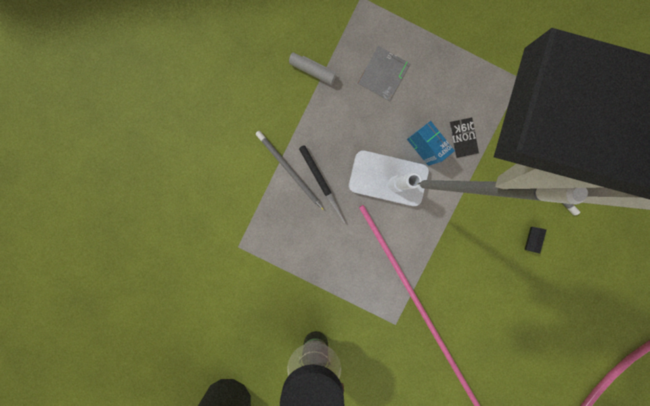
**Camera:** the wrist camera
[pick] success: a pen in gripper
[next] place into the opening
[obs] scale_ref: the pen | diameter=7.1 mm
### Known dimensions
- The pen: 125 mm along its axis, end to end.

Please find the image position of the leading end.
(417, 183)
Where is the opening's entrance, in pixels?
(414, 180)
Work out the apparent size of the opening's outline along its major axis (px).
11 px
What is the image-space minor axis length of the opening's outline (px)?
11 px
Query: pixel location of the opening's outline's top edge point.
(413, 175)
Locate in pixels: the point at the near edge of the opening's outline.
(408, 181)
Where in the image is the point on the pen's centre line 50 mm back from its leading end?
(449, 185)
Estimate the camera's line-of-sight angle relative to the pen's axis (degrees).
24 deg
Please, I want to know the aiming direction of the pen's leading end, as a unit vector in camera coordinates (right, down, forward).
[-0.01, -0.11, 0.99]
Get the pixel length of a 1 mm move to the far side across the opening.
1.0
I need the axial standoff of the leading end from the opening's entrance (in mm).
12.5 mm
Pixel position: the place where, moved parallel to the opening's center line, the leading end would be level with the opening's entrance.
(411, 184)
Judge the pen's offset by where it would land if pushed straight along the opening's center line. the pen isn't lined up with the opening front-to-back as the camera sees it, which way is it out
forward, toward the camera
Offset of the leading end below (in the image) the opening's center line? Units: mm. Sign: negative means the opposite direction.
3.6
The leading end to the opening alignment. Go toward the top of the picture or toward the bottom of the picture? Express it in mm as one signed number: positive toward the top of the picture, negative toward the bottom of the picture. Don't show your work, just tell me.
3.6
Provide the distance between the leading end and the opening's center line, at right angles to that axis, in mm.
4.4 mm
